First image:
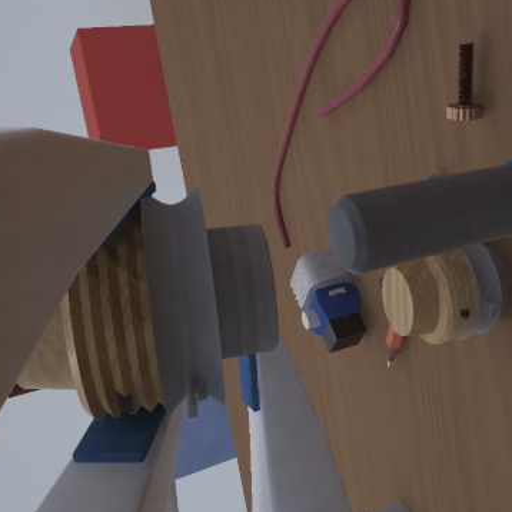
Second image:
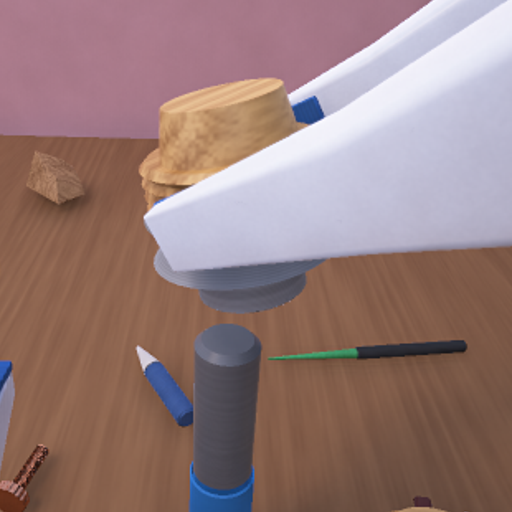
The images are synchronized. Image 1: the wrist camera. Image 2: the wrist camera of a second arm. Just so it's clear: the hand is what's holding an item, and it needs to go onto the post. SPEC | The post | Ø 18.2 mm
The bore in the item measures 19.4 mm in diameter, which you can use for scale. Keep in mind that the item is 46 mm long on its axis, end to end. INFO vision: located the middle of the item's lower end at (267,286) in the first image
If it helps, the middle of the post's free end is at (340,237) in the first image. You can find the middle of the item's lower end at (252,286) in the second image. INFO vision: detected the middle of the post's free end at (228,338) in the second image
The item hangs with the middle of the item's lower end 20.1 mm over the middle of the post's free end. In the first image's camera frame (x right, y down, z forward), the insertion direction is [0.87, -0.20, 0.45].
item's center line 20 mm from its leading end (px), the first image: (164,300)
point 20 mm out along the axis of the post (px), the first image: (254,256)
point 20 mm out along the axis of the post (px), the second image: (230,274)
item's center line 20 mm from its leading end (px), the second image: (240,209)
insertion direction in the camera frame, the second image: [-0.01, 0.86, 0.51]
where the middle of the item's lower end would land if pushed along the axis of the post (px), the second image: (247,352)
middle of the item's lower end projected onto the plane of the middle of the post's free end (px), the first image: (354,265)
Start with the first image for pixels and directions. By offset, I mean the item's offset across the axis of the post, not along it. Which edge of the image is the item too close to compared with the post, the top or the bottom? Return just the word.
bottom
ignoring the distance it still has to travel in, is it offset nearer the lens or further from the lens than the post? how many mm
nearer the lens, 4 mm
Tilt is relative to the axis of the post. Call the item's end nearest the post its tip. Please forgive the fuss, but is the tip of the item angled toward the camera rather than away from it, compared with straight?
Yes
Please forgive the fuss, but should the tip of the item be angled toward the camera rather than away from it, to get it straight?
No
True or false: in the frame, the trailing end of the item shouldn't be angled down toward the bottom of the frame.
False
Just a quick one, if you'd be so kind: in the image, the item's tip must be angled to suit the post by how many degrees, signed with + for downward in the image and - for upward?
-6.1°
